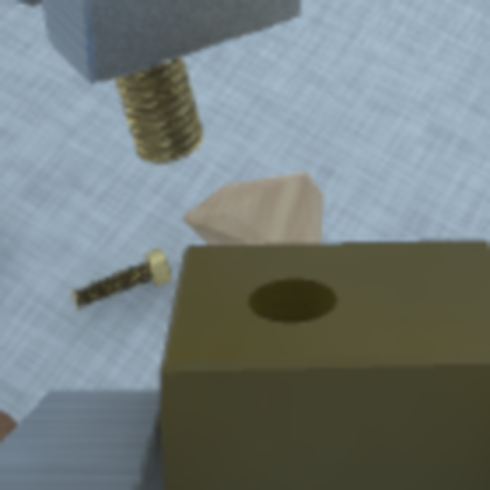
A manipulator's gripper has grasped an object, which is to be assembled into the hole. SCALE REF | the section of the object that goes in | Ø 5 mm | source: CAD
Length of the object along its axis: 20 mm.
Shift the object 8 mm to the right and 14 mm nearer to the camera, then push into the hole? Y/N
No. Swing the object's rear end 11.1° to the right and 11.5° further from the camera, pivoting on its tip. Then make that move, and guide it straight in.
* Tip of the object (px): (171, 145)
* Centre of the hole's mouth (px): (292, 300)
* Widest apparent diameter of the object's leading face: 69 px
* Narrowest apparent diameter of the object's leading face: 36 px
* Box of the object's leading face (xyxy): [137, 125, 204, 165]
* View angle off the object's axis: 58.8°
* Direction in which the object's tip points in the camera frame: [0.17, 0.90, 0.41]
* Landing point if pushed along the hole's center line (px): (173, 207)
